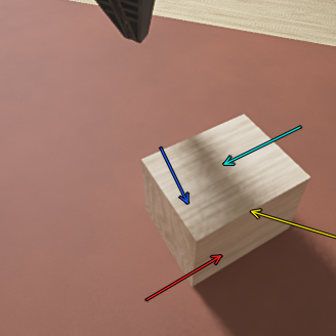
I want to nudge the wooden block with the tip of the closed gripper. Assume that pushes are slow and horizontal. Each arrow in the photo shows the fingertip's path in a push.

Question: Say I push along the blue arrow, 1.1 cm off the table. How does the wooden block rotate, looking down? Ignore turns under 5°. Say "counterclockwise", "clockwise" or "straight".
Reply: counterclockwise
